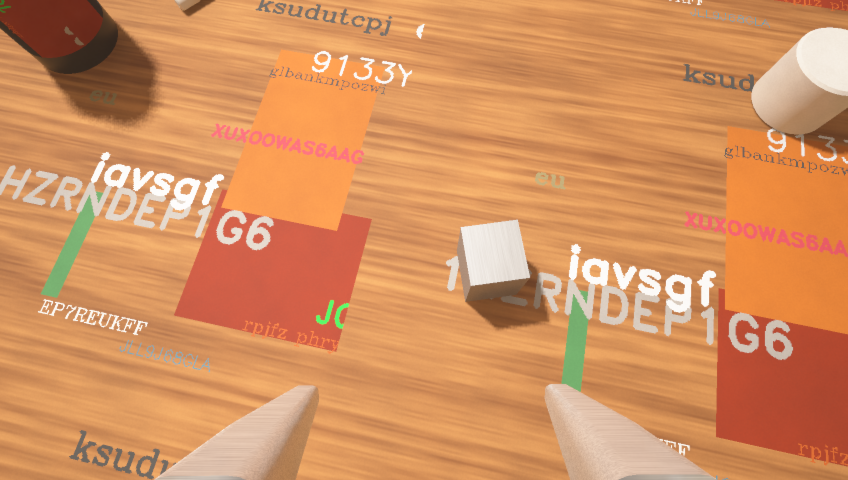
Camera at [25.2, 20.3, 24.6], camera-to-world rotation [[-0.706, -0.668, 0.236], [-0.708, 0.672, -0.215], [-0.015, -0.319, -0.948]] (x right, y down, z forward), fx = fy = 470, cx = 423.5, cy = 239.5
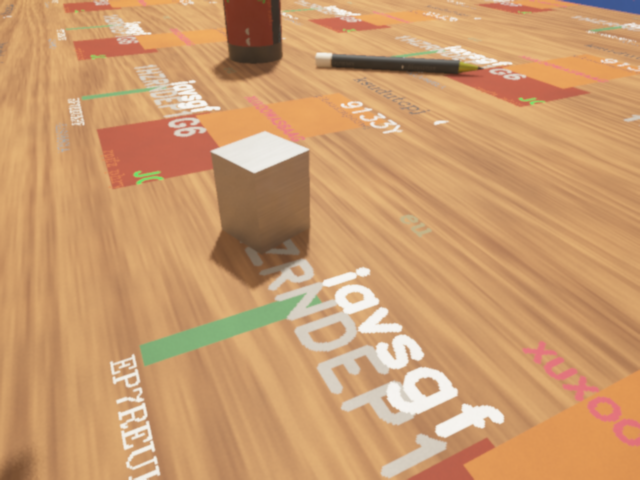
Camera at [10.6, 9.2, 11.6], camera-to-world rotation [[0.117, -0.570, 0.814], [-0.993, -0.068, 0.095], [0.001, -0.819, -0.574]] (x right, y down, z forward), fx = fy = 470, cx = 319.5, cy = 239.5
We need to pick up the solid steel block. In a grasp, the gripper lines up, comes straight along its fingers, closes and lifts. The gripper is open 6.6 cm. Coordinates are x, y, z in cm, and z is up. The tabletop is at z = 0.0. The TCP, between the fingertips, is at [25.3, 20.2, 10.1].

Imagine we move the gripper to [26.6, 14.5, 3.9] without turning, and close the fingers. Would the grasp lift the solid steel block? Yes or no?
No

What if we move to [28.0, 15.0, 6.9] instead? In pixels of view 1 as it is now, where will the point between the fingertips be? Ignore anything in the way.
[475, 245]

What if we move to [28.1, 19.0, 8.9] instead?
[397, 305]

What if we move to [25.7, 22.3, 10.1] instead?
[369, 440]

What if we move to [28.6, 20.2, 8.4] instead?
[363, 322]

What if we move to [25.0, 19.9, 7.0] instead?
[443, 396]

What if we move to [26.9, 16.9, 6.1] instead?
[462, 302]

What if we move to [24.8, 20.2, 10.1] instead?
[443, 406]

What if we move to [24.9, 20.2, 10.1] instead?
[440, 403]
